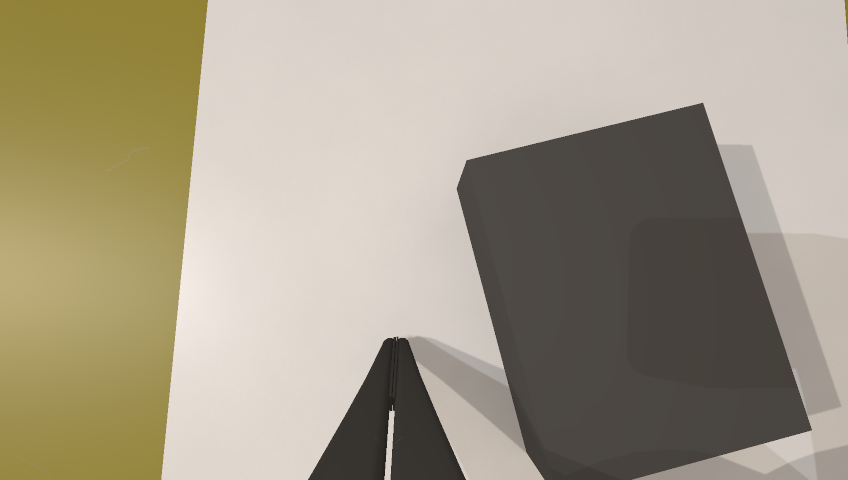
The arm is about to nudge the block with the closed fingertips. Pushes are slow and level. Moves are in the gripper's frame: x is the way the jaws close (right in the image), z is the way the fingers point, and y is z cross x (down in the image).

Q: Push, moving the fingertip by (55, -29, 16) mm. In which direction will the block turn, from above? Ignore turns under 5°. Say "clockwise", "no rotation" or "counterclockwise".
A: clockwise
